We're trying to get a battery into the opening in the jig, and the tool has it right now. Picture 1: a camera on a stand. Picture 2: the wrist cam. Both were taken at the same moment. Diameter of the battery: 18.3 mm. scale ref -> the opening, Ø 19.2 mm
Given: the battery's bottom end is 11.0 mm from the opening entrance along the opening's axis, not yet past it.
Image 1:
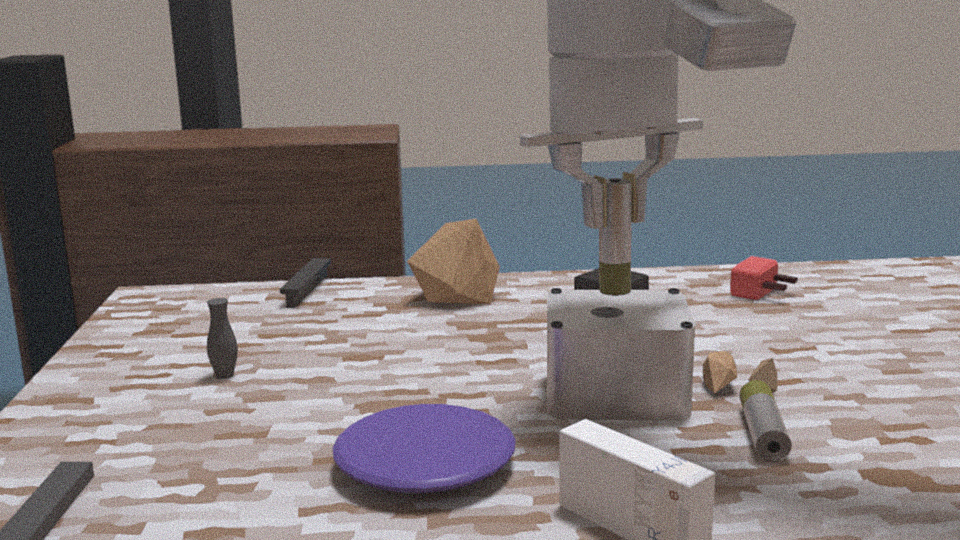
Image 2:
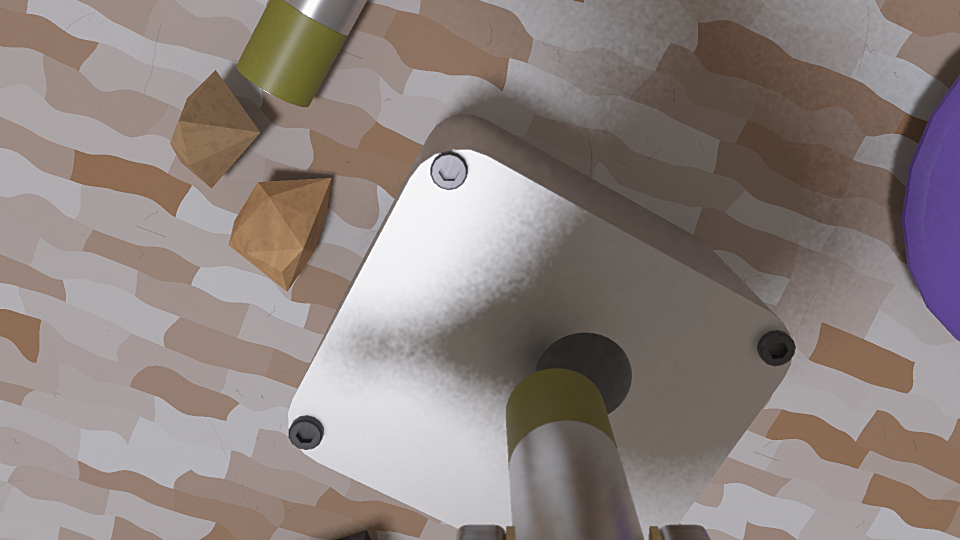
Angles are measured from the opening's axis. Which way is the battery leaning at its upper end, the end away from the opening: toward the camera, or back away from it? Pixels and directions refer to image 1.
Back away from it

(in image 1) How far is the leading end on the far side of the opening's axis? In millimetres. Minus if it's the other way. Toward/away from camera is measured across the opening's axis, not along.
+5.0

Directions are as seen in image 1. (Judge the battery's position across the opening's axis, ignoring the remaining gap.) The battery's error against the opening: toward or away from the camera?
Away
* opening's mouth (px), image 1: (606, 312)
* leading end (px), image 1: (615, 291)
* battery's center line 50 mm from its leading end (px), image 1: (615, 207)
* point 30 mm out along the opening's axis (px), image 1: (607, 262)
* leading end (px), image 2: (554, 412)
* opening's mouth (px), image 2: (583, 377)
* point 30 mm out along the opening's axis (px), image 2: (605, 456)
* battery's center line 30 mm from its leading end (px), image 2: (572, 511)
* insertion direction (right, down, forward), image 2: [0.00, -0.30, 0.95]
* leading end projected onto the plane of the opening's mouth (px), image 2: (550, 386)
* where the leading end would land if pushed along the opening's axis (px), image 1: (614, 309)
